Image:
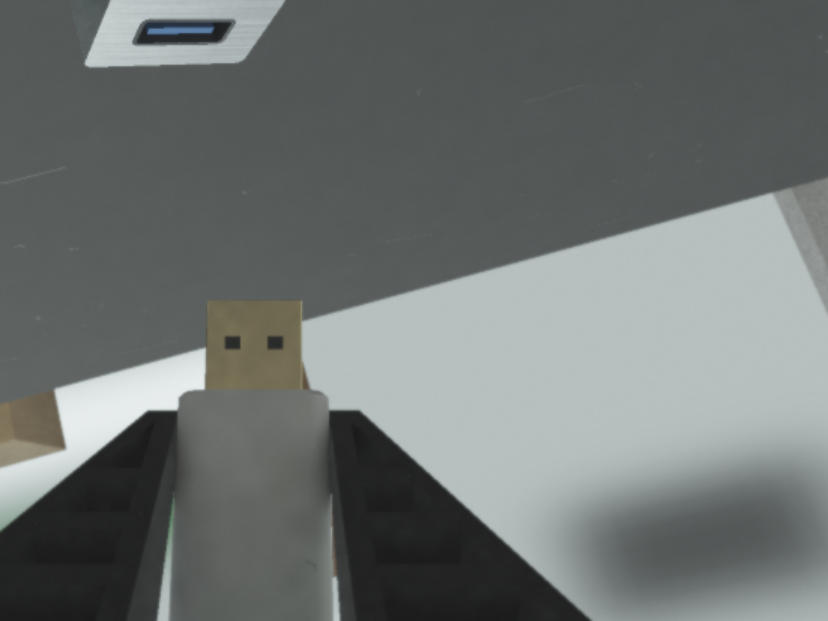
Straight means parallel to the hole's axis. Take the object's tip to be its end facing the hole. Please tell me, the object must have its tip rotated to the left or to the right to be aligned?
To the left.
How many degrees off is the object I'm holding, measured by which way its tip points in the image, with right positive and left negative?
15°
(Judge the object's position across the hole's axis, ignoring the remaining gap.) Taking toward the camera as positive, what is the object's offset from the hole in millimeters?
-3 mm
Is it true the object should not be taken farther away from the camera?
Yes
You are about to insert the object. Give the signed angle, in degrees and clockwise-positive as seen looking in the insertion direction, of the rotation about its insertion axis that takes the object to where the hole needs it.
+24°
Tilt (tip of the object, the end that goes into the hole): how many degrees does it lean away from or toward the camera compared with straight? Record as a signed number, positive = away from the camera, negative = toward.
8°
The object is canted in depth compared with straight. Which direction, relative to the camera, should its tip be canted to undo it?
Toward the camera
